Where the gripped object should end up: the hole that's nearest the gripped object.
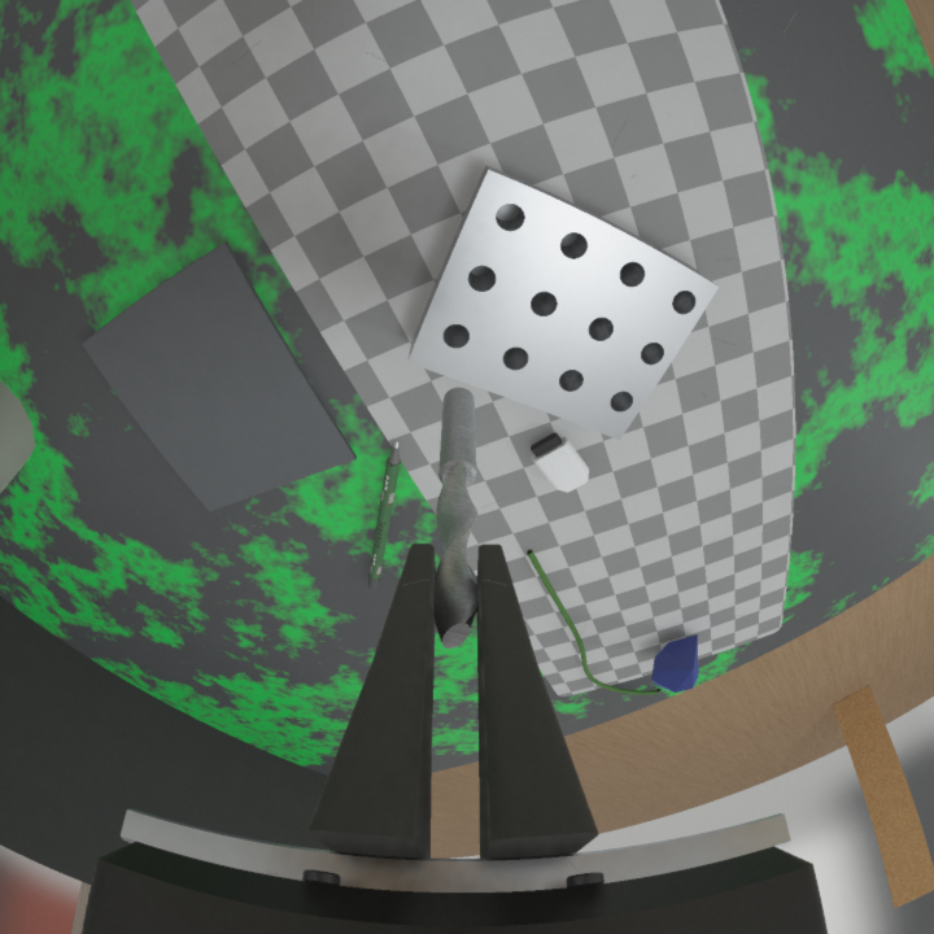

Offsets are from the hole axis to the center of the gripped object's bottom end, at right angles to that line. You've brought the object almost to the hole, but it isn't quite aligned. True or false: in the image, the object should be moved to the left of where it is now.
True
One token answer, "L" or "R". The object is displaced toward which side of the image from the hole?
R
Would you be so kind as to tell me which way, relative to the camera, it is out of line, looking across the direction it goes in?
Toward the camera
